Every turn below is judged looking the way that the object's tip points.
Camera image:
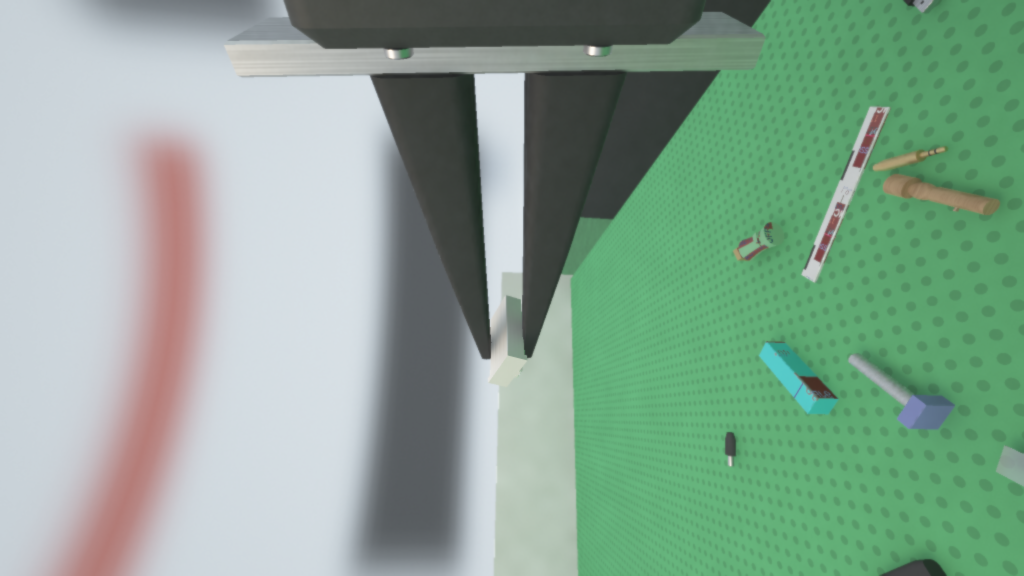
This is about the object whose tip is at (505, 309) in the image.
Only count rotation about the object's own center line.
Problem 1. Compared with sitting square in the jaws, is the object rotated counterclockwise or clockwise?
Clockwise
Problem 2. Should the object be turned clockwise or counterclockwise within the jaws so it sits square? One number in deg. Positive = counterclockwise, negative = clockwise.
25
